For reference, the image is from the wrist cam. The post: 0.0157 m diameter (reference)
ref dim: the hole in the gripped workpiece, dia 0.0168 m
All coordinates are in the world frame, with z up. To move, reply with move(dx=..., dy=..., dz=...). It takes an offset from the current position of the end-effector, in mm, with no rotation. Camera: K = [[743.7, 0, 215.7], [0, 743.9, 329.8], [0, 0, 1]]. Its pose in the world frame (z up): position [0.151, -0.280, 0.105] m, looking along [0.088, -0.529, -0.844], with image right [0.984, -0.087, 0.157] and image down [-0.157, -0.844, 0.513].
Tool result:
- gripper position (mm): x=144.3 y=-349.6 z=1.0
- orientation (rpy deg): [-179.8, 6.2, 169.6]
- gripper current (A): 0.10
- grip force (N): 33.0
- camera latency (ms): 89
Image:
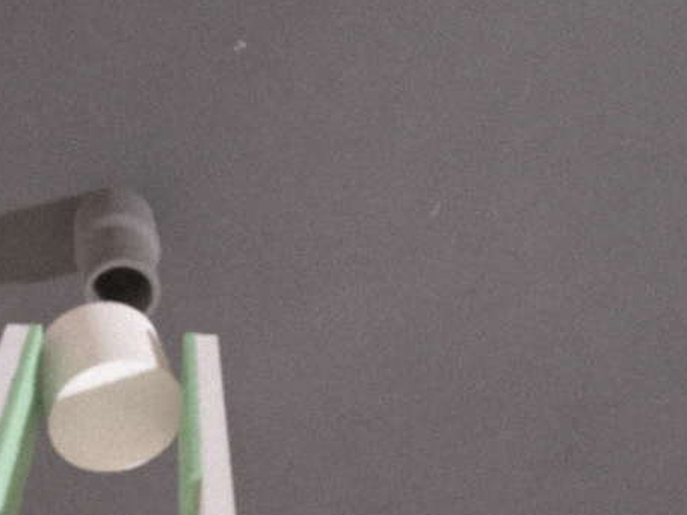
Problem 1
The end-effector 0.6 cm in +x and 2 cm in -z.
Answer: move(dx=6.0, dy=0.0, dz=-20.0)
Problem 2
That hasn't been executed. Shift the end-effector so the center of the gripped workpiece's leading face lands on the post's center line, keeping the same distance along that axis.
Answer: move(dx=5.2, dy=-1.2, dz=0.0)
